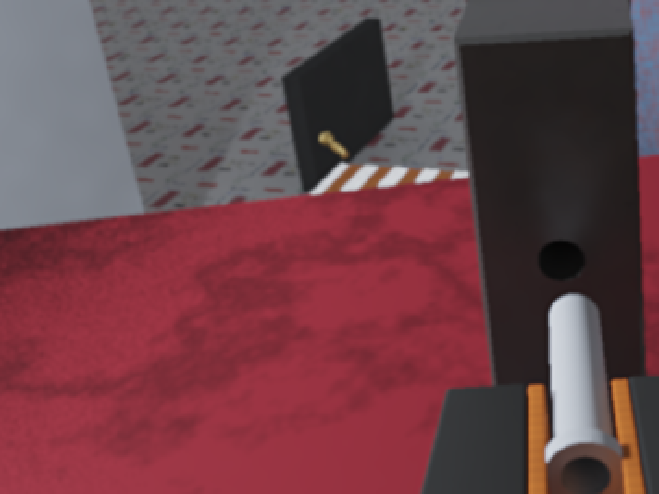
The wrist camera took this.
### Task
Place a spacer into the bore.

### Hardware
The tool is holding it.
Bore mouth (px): (561, 260)
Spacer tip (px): (574, 316)
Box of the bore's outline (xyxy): [537, 240, 585, 281]
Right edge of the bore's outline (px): (585, 261)
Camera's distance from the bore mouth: 12.7 cm
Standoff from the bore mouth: 0.7 cm
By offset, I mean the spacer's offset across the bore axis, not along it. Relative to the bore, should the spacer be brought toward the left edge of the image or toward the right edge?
It should be brought toward the left edge.
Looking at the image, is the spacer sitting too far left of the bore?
No
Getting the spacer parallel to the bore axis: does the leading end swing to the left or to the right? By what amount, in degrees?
Right, 2 degrees
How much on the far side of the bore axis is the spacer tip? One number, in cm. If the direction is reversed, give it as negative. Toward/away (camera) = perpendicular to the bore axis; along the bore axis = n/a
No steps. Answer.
0.4
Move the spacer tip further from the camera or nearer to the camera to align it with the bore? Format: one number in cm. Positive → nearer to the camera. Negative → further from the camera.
0.4
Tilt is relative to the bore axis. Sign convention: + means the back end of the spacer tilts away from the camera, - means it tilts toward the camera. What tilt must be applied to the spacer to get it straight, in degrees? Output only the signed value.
+3
